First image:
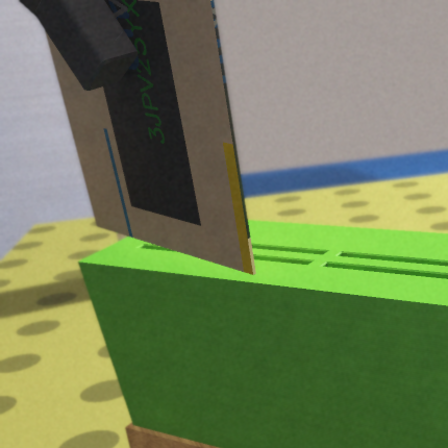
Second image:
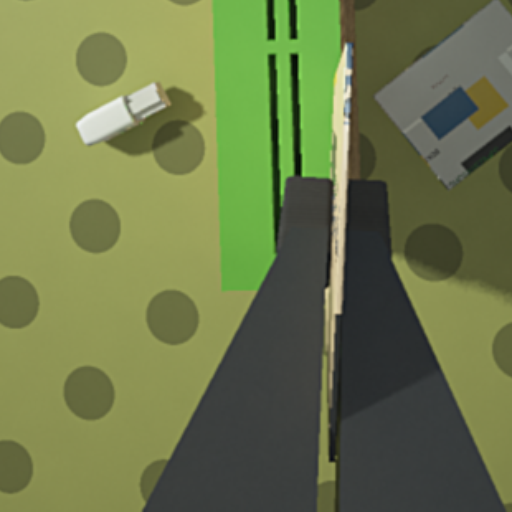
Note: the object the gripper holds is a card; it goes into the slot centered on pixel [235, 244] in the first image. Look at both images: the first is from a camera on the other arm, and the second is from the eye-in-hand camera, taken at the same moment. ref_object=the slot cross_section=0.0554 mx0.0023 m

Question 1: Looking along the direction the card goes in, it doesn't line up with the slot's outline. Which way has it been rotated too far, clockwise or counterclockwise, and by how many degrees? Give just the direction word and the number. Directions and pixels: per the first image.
clockwise 5
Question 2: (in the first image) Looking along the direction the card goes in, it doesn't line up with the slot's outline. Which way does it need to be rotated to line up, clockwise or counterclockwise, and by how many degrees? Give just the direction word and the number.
counterclockwise 5
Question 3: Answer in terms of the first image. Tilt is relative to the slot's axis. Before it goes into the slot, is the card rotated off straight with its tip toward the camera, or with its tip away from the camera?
It's rotated with its tip away from the camera.
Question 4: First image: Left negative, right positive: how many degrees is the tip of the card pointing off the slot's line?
-3°
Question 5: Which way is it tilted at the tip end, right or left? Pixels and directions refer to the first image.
left
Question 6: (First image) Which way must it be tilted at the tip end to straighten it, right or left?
right
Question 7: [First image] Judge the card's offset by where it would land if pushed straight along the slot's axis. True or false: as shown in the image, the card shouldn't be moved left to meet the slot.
True
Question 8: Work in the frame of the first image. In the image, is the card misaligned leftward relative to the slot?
Yes
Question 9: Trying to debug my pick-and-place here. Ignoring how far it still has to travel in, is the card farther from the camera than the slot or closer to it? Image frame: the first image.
Closer
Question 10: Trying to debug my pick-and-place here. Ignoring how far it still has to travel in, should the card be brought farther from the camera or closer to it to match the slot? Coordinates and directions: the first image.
Farther
